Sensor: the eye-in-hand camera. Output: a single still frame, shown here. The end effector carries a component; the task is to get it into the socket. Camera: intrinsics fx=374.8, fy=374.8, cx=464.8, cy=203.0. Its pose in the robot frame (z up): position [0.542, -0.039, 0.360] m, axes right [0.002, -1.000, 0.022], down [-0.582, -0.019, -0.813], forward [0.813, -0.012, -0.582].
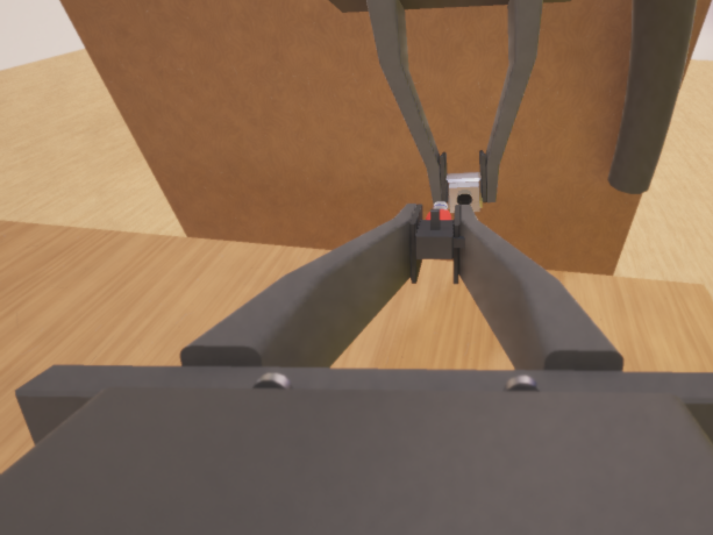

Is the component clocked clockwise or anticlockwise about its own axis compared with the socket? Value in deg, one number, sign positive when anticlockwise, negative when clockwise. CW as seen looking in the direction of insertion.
-4
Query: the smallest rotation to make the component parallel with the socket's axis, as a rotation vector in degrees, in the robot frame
[0, 0, -1]
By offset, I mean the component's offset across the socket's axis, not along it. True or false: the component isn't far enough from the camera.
False
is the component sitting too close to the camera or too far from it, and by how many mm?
too far from the camera, 2.4 mm
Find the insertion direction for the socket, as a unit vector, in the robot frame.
[0.94, 0.00, -0.33]
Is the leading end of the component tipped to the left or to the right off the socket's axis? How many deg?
Left, 1°
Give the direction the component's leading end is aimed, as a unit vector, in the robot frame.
[0.94, 0.01, -0.33]
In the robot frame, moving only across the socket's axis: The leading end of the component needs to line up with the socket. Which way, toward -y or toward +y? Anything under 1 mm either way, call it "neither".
-y
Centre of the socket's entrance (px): x=464, y=199
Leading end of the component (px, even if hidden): x=440, y=205
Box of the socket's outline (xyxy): [456, 194, 472, 205]
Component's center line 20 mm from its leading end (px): x=438, y=221
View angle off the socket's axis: 16°
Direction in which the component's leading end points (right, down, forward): [-0.02, -0.28, 0.96]
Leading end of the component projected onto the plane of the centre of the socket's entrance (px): x=441, y=203
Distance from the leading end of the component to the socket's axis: 10.1 mm
